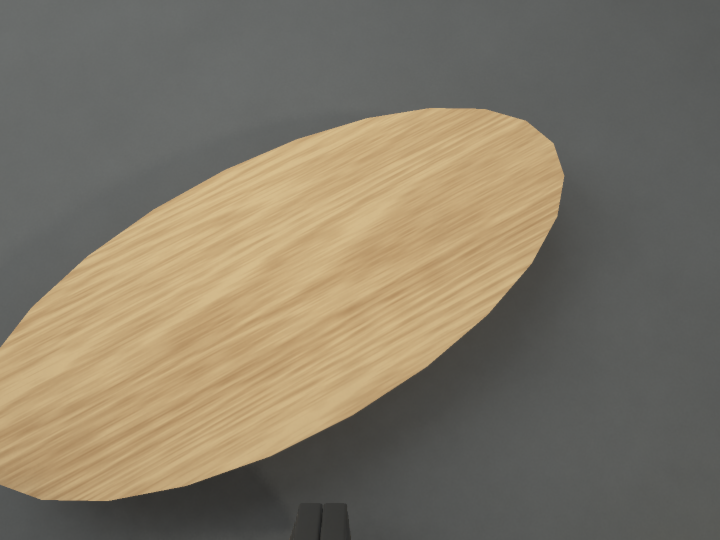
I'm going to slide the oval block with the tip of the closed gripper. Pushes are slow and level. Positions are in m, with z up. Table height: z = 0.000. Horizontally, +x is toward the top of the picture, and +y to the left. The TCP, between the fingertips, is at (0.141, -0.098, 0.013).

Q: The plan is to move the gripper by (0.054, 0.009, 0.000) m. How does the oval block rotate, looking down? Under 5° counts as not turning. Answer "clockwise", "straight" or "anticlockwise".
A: straight

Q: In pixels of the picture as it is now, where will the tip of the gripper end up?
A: (297, 342)

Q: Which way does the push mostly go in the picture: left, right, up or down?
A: up

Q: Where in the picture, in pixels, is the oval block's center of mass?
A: (289, 290)

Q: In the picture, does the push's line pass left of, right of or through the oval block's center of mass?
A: Through it

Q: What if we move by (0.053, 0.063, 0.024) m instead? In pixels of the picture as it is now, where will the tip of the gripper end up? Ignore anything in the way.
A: (85, 339)

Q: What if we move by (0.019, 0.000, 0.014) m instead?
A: (319, 468)
